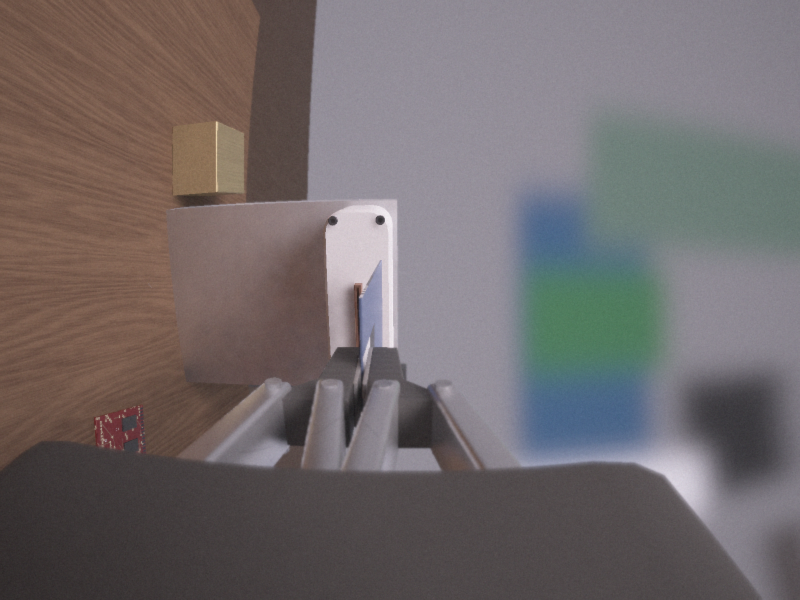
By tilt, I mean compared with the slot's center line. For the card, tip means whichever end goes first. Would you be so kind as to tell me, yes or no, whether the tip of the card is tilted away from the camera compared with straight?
Yes
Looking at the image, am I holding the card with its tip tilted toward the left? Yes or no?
No
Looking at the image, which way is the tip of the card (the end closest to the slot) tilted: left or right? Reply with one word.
right
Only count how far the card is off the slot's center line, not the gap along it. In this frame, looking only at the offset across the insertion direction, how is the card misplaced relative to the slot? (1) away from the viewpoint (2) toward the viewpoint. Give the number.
2
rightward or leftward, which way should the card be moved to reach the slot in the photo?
leftward
